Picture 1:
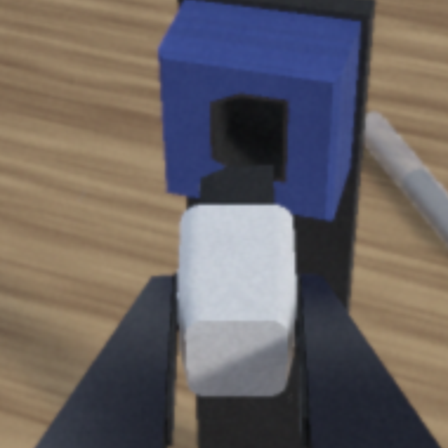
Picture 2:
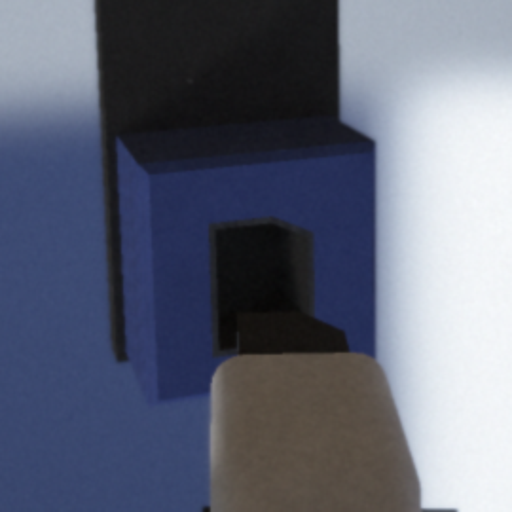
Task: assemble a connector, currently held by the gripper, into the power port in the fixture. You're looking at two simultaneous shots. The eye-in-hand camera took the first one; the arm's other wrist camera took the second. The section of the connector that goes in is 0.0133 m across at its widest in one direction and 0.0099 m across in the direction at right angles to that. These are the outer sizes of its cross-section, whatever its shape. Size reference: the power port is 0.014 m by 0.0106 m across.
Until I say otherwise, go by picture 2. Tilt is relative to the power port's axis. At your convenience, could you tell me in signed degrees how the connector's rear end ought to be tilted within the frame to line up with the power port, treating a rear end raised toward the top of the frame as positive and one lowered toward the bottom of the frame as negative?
+3°
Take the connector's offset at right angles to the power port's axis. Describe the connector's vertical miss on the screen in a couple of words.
Too far down
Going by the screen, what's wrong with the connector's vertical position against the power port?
It's low
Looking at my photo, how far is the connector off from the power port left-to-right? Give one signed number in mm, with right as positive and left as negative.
-3 mm
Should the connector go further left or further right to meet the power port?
right
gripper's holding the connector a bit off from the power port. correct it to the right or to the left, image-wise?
to the right
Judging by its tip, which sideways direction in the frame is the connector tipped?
Right
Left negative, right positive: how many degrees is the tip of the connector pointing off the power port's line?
15°
